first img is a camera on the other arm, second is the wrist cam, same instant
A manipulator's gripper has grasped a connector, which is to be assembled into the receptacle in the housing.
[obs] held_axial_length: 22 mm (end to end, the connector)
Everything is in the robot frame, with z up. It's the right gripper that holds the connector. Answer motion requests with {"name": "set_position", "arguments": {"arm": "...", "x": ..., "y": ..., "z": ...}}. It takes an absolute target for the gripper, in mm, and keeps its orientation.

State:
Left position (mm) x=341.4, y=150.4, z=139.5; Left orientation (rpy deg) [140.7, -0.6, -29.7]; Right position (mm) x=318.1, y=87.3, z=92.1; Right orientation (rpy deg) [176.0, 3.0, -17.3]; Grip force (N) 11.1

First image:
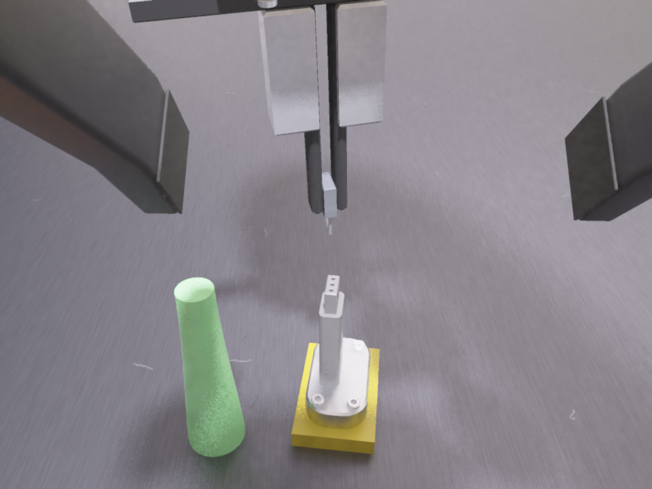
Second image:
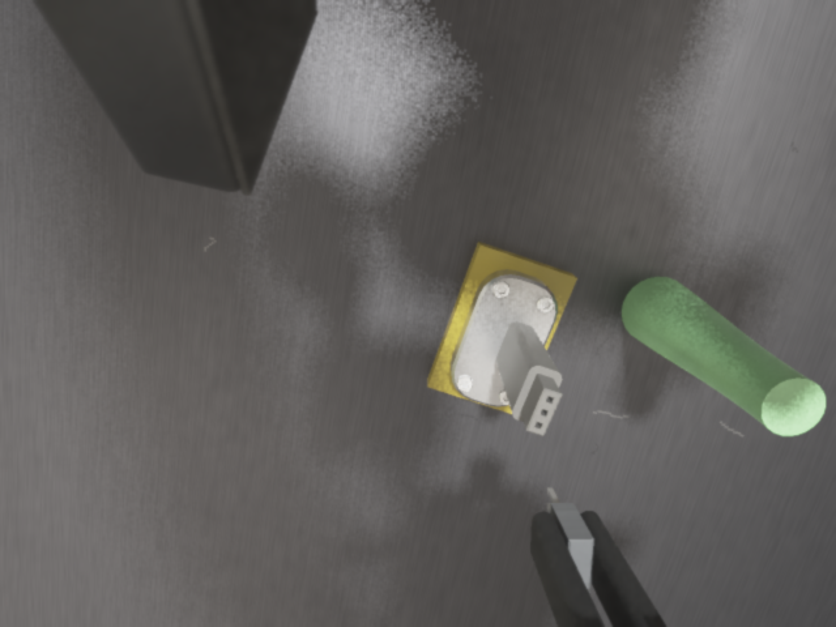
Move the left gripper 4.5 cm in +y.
{"name": "set_position", "arguments": {"arm": "left", "x": 341.4, "y": 195.4, "z": 139.5}}

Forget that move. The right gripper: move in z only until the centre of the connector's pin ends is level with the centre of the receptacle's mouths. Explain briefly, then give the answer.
Now at x=318.1, y=87.3, z=92.1
Move by x=0.0, y=0.0, z=-16.3
x: 318.1 + 0.0 = 318.1
y: 87.3 + 0.0 = 87.3
z: 92.1 - 16.3 = 75.8
So: {"name": "set_position", "arguments": {"arm": "right", "x": 318.1, "y": 87.3, "z": 75.8}}
